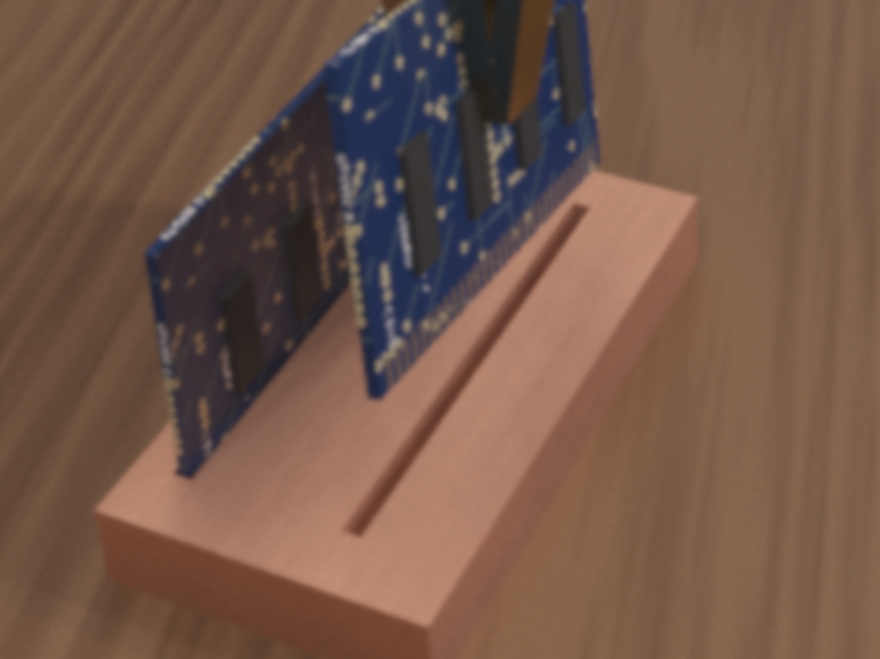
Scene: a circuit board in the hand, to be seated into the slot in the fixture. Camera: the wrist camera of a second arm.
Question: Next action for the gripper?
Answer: Swing the circuit board's tail end 3 degrees to the right and 14 degrees toward the viewer, pivoting on its leading end. Twist it 2 degrees clockwise, as seen from its tail end. Shift the circuit board 3 mm to the left and 1 mm away from the viewer. Then push it straight in.

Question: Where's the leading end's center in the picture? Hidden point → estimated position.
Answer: [497, 268]

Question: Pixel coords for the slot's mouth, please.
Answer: [478, 353]

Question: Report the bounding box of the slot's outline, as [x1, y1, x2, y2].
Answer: [341, 203, 590, 536]

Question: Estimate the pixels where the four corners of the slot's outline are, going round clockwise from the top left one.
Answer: [573, 203], [590, 207], [361, 536], [341, 529]

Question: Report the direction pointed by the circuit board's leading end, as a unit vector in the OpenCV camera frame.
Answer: [0.08, 0.96, 0.28]

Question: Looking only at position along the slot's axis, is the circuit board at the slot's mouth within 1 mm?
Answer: No

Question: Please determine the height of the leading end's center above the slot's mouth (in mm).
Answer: 14 mm

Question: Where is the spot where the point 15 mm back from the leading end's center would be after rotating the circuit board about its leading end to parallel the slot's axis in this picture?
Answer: [492, 169]

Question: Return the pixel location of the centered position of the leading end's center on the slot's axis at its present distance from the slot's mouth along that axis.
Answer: [473, 263]

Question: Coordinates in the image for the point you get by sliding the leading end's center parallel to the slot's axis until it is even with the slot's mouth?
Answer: [501, 358]
